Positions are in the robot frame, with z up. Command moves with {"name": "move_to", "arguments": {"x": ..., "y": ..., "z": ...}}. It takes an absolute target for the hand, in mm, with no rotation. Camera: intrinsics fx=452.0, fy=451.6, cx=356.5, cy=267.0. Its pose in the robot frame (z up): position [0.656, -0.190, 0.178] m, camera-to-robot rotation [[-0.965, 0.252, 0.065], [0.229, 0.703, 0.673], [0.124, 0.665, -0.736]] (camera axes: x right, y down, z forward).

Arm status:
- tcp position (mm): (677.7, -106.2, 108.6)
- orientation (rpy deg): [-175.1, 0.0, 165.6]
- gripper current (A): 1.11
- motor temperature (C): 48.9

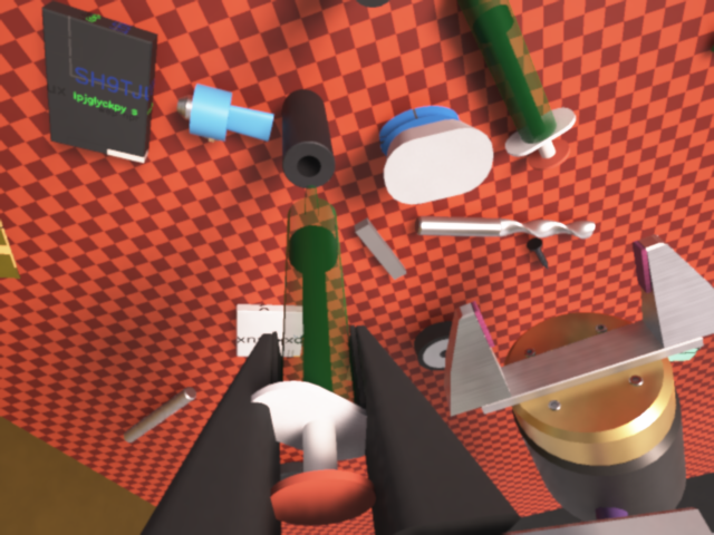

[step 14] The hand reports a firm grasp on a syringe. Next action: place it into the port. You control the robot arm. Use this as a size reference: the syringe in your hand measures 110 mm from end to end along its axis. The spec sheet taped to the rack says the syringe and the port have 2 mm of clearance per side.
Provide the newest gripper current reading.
1.11 A
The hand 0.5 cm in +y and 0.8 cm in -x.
{"name": "move_to", "arguments": {"x": 669.7, "y": -101.2, "z": 108.6}}
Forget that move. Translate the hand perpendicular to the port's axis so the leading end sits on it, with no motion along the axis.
{"name": "move_to", "arguments": {"x": 676.7, "y": -110.6, "z": 108.6}}
